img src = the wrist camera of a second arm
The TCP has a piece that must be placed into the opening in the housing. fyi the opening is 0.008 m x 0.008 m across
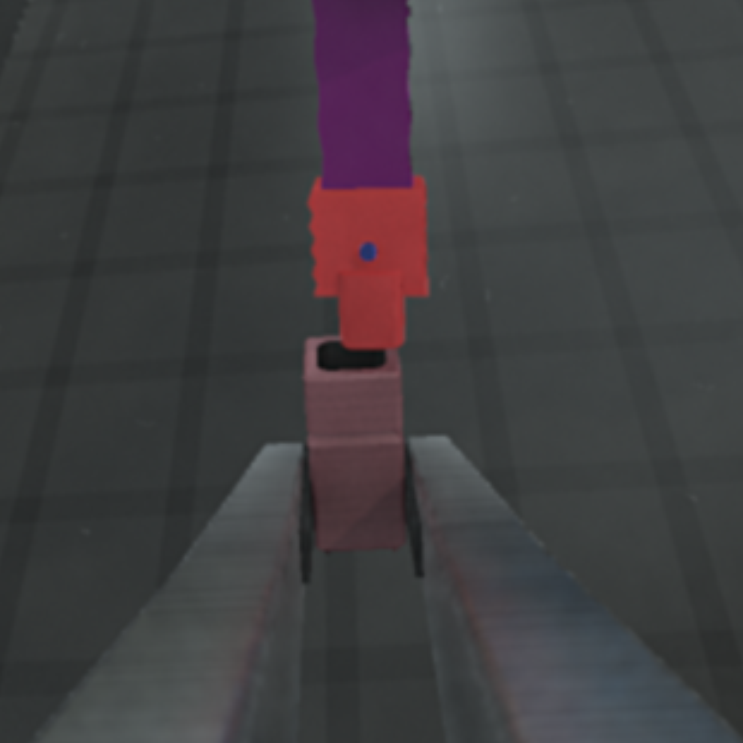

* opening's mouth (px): [351, 354]
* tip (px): [373, 334]
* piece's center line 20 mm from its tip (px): [367, 167]
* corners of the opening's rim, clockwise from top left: [316, 341], [383, 337], [388, 368], [316, 372]
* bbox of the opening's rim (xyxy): [316, 337, 388, 372]
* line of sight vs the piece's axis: 61°
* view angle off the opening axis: 64°
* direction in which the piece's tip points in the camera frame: [0.05, 0.93, 0.37]
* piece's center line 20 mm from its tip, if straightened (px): [366, 164]
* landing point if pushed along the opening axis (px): [374, 351]
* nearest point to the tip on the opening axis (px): [350, 336]
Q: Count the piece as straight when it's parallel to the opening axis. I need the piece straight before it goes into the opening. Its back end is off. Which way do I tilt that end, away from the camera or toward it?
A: Away from the camera.
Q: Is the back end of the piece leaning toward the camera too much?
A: Yes
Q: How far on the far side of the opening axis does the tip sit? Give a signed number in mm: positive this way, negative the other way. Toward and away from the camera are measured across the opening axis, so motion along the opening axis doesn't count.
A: 0.3
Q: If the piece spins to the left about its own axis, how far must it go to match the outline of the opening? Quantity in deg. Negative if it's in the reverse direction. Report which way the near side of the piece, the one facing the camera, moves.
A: -7
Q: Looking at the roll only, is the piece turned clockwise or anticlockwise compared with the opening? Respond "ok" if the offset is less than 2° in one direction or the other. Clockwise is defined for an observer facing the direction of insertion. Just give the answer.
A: clockwise
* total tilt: 4°
